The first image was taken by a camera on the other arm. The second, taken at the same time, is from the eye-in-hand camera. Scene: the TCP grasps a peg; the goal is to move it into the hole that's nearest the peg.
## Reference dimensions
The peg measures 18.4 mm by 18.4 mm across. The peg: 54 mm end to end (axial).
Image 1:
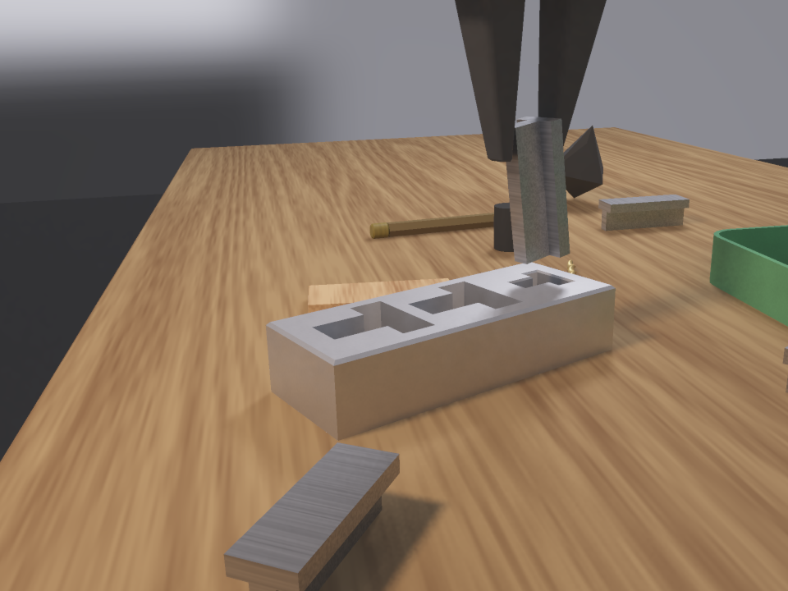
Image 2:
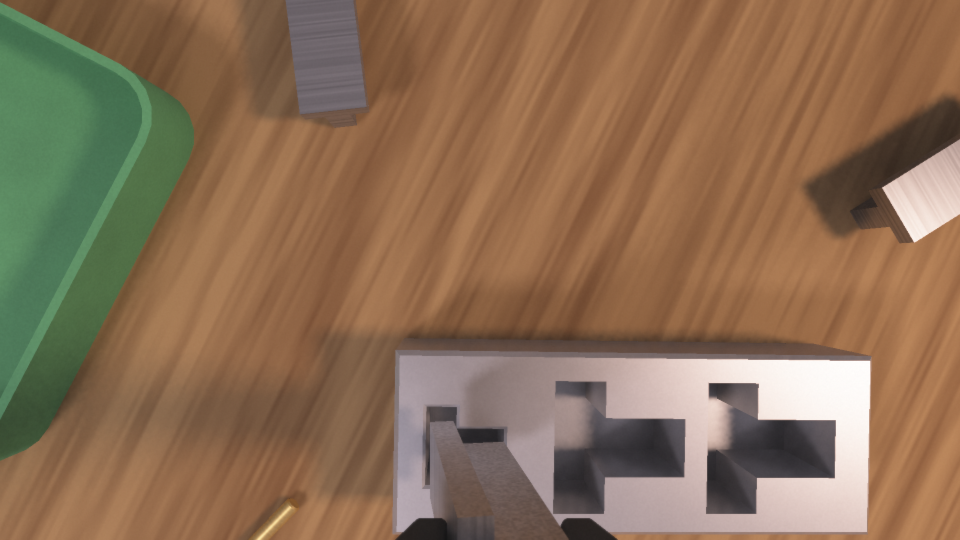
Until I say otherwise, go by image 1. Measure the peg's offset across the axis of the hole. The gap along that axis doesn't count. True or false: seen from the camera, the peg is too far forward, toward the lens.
True
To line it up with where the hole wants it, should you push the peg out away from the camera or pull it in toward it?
Push out
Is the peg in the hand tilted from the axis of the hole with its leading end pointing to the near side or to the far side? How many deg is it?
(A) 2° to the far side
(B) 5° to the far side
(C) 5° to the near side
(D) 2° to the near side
B
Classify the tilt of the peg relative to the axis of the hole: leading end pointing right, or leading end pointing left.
right
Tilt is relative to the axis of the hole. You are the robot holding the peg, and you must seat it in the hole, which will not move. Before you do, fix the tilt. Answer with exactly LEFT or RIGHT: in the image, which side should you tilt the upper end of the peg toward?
RIGHT
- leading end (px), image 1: (537, 256)
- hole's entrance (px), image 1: (536, 280)
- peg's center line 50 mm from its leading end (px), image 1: (527, 133)
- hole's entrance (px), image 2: (464, 446)
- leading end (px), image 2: (467, 457)
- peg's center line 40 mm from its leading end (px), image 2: (498, 531)
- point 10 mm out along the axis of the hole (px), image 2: (465, 459)
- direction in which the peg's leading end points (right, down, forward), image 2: [-0.16, -0.02, 0.99]
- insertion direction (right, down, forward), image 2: [-0.04, 0.00, 1.00]
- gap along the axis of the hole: 1.03 cm
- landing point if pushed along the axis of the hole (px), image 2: (466, 444)
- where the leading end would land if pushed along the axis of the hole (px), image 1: (536, 280)
